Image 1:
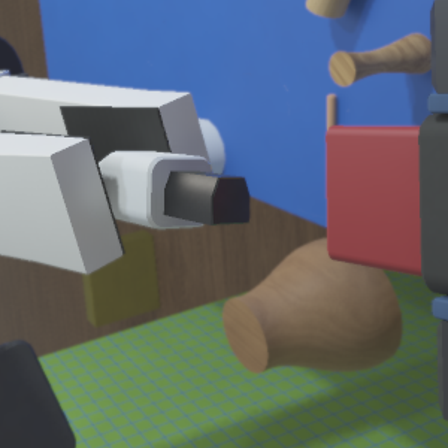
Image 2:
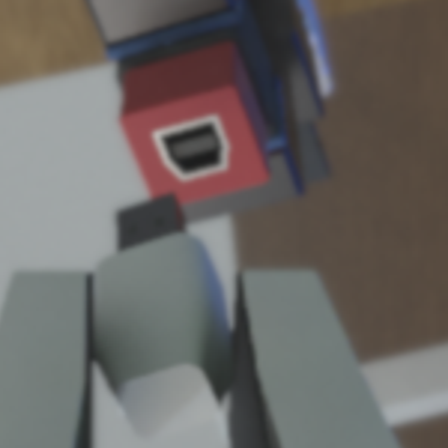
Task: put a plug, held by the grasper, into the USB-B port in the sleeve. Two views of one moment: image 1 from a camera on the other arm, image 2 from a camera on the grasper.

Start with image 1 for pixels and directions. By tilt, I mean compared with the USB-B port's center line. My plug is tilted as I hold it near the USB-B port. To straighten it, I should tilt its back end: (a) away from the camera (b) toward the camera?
b
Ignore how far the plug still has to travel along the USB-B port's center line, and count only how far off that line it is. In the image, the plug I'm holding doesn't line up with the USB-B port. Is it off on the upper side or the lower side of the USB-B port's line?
lower
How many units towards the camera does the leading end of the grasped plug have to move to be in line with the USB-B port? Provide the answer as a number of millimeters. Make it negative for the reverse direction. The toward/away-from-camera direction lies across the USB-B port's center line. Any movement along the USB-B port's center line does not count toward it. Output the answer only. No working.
-3.6
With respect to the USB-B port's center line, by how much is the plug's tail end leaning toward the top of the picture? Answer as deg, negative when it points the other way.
1.7
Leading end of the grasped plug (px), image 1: [232, 200]
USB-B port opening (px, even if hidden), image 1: [366, 189]
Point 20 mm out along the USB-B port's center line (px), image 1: [250, 179]
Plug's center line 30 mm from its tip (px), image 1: [121, 182]
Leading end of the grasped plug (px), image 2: [154, 221]
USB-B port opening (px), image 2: [194, 149]
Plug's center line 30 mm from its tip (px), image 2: [166, 390]
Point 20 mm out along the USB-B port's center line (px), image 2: [192, 233]
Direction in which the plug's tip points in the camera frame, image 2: [0.00, -0.39, 0.92]
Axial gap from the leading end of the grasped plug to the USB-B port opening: 20.1 mm
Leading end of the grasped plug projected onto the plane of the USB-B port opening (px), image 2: [160, 138]
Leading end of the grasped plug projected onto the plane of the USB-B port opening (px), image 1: [348, 215]
